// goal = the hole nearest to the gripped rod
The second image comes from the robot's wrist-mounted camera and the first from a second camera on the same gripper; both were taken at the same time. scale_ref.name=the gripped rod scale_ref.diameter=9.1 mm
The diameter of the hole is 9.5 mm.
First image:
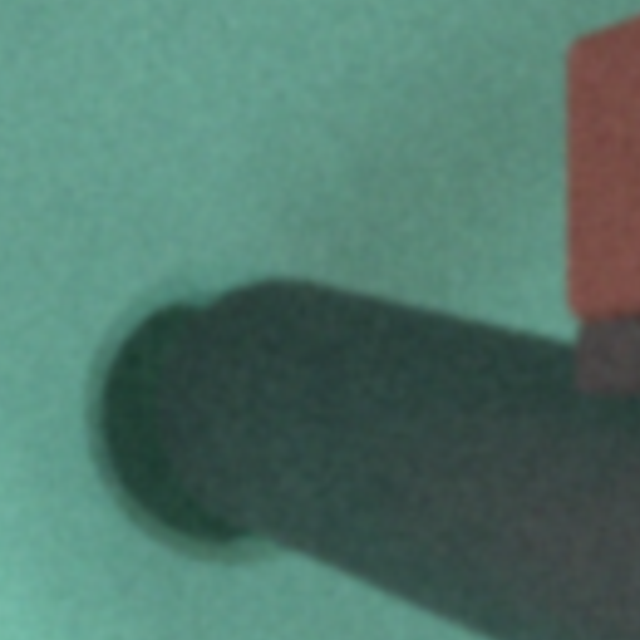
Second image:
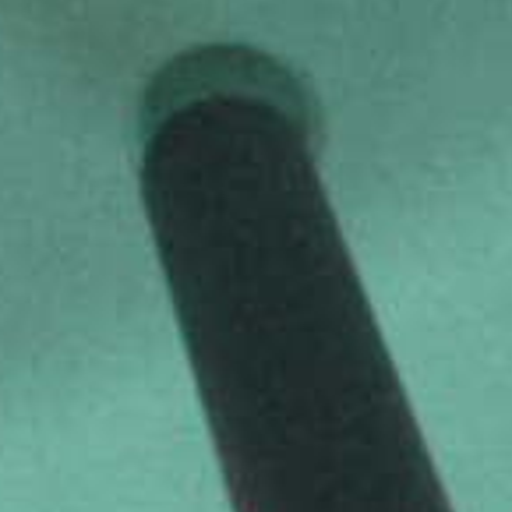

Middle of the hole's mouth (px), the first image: (232, 414)
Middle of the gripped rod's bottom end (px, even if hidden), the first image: (276, 403)
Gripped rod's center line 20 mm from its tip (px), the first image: (415, 451)
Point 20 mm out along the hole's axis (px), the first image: (376, 372)
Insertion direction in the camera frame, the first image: [-0.35, 0.00, 0.94]
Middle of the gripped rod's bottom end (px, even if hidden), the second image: (222, 167)
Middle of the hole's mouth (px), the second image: (223, 130)
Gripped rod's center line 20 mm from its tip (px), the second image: (279, 334)
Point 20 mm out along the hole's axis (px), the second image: (218, 279)
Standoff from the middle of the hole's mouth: 6 mm
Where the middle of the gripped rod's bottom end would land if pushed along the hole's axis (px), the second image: (224, 126)
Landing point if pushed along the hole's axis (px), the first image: (237, 415)
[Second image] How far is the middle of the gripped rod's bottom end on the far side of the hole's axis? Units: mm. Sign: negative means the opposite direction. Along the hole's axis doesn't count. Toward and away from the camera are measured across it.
0
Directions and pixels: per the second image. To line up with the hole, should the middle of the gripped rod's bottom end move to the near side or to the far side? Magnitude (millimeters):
0 mm
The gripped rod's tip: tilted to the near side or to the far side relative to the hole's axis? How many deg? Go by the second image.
1° to the near side
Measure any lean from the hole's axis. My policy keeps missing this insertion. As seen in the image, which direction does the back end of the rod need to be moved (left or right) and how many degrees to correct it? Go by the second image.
Left, 9 degrees
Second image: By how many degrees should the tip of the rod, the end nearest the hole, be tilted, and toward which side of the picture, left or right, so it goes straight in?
9° to the right
